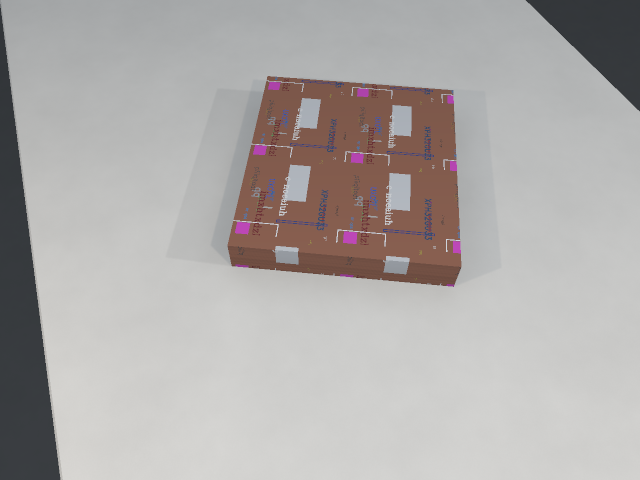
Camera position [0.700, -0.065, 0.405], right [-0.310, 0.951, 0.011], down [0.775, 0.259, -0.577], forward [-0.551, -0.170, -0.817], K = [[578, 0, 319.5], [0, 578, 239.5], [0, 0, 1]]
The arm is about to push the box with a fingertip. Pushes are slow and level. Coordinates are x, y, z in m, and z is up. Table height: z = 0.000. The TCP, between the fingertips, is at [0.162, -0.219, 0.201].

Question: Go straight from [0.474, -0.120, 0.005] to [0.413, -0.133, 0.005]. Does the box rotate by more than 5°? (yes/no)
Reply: no
